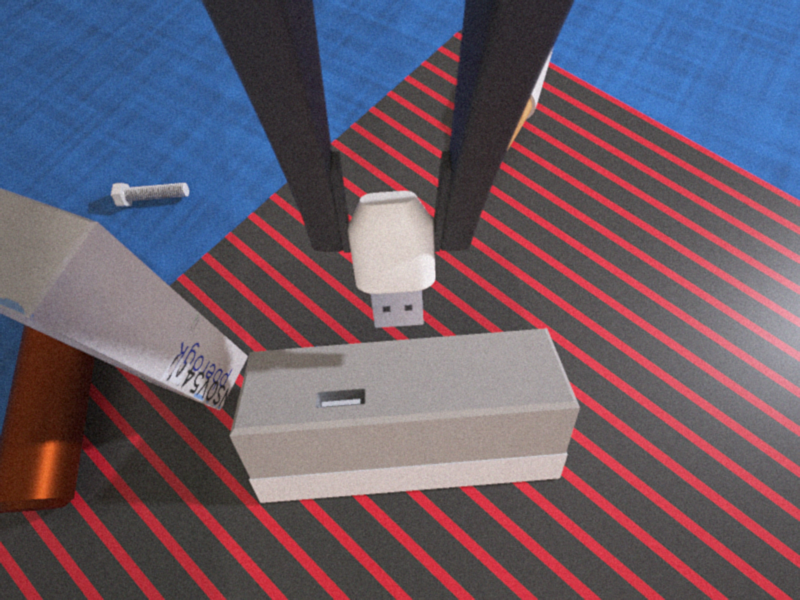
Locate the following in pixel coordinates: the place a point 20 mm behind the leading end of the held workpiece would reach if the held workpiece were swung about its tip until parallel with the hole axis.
(394, 255)

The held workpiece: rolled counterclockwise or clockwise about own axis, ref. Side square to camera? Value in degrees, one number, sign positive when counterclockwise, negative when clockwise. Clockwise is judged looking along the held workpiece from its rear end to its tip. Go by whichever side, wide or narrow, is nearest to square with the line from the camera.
-2

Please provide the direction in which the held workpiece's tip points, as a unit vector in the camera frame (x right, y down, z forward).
[0.07, 0.80, 0.60]

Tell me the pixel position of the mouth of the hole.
(340, 398)

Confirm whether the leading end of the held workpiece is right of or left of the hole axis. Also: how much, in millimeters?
17 mm right

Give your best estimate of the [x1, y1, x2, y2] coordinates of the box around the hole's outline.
[315, 388, 365, 408]

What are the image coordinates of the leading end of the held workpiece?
(399, 320)

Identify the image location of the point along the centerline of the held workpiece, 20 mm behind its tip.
(392, 252)

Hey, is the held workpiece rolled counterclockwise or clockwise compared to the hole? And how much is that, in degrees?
2° clockwise

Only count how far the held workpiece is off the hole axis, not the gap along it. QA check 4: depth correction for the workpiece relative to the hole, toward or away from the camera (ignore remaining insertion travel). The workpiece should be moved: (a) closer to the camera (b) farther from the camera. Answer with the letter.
a

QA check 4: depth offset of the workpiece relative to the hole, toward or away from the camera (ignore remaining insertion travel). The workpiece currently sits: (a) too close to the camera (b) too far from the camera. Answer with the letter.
b

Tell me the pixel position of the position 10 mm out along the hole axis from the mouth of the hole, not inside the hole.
(335, 371)

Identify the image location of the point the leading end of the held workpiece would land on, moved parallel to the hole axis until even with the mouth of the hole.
(402, 360)

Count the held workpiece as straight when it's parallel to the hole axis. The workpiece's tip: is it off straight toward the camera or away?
Toward, by 4°.
